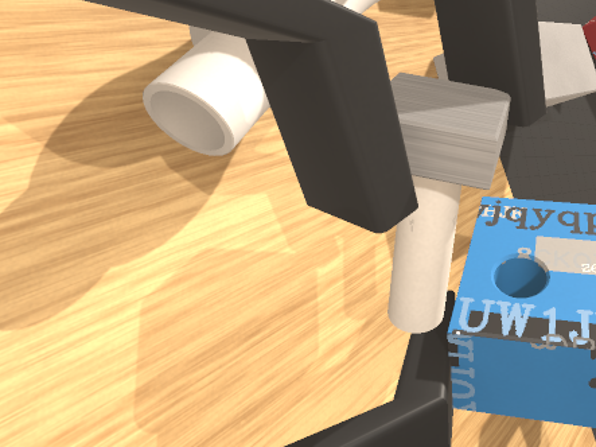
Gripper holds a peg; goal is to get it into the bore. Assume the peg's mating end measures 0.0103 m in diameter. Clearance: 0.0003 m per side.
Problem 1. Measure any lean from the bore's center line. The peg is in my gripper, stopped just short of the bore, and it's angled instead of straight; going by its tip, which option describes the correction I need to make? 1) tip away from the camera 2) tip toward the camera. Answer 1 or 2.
1
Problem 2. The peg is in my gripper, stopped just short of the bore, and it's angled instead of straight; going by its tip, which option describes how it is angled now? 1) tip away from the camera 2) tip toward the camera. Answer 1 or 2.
2
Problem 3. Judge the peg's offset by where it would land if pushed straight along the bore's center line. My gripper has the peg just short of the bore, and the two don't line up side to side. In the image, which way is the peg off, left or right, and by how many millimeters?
Left, 20.5 mm
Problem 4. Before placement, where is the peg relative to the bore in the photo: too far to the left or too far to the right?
It's too far to the left.
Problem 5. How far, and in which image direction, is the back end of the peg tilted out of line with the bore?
10° to the right
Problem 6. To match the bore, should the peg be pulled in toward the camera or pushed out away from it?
Pushed out
